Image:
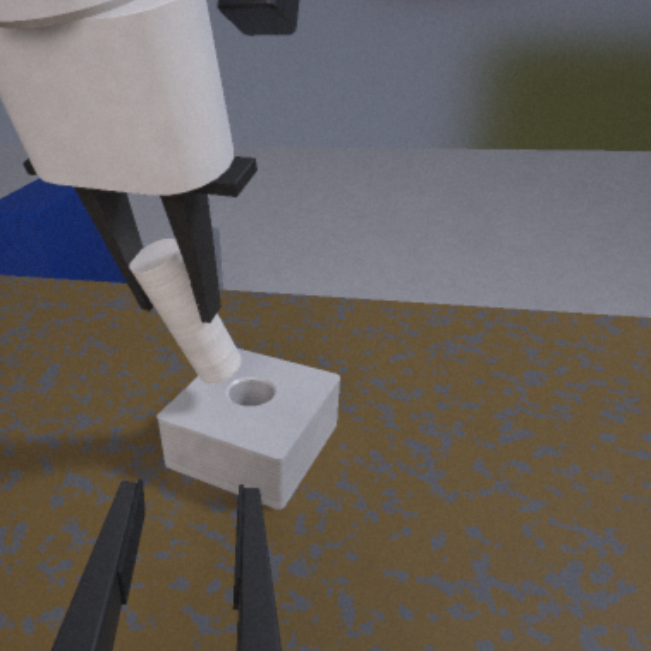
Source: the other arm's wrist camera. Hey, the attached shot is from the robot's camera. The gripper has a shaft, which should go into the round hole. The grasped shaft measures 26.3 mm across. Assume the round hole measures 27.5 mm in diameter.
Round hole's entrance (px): [251, 390]
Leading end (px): [220, 366]
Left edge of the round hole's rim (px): [228, 392]
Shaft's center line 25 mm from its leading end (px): [201, 334]
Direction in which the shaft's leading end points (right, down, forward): [0.37, 0.68, 0.64]
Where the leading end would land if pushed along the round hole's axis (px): [222, 400]
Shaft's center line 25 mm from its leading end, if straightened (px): [216, 328]

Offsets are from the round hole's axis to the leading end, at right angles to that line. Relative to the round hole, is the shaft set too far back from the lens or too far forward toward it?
Too far forward toward the lens, 7.6 mm.

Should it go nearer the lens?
No

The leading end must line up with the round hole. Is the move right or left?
Right

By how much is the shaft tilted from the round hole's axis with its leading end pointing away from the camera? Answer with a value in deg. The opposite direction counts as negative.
8

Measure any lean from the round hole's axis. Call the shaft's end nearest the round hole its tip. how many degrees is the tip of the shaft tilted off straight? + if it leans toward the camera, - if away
-8°

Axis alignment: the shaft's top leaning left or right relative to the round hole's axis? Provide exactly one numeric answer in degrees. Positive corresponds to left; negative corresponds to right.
20

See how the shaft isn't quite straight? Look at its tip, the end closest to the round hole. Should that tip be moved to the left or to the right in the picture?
Left
